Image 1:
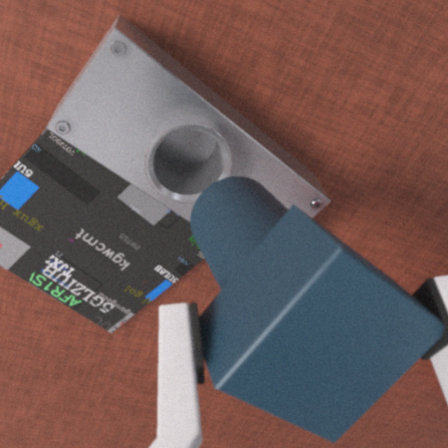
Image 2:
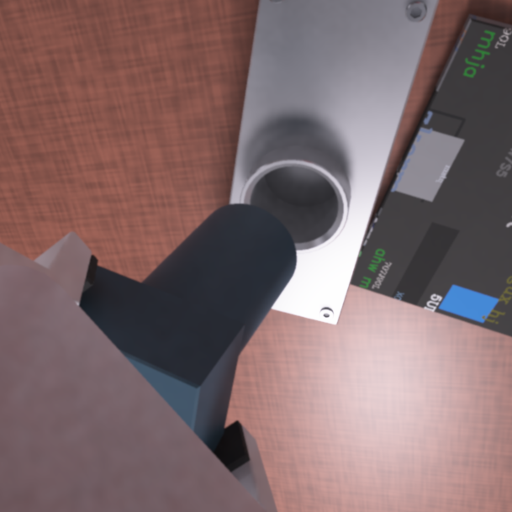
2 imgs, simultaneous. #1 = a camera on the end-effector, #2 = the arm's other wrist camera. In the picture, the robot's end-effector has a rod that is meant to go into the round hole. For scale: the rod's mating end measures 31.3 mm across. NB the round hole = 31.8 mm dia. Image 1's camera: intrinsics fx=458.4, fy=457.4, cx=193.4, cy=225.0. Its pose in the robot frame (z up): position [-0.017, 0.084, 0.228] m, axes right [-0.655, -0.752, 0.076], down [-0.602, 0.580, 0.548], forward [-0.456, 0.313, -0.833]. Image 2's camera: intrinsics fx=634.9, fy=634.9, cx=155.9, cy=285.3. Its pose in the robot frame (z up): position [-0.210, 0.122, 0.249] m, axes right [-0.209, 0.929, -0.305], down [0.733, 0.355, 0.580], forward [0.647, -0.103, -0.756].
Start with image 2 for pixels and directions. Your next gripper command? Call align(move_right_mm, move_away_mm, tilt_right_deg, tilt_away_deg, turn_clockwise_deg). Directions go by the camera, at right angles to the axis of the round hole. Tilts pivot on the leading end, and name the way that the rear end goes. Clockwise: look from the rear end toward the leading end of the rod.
align(9.8, 8.1, 12, 0, 0)
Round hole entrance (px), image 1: (189, 165)
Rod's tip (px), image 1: (232, 217)
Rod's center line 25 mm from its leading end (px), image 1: (256, 249)
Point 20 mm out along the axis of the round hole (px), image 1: (192, 187)
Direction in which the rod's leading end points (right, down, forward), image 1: [-0.22, -0.41, 0.89]
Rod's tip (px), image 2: (247, 250)
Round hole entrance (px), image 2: (292, 208)
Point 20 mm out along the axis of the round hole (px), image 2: (284, 237)
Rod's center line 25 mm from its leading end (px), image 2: (211, 293)
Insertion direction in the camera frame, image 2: [0.31, -0.58, 0.76]
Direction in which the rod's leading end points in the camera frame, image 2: [0.49, -0.50, 0.71]
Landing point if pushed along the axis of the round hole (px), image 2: (272, 182)
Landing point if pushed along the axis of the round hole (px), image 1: (217, 162)
